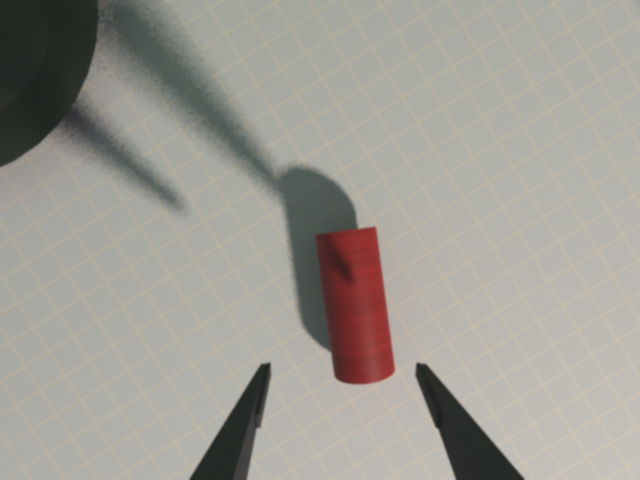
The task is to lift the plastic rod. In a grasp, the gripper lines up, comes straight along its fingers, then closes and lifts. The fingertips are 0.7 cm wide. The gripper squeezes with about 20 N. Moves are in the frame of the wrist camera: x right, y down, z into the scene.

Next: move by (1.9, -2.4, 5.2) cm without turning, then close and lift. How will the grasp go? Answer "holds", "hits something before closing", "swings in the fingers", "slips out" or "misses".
holds
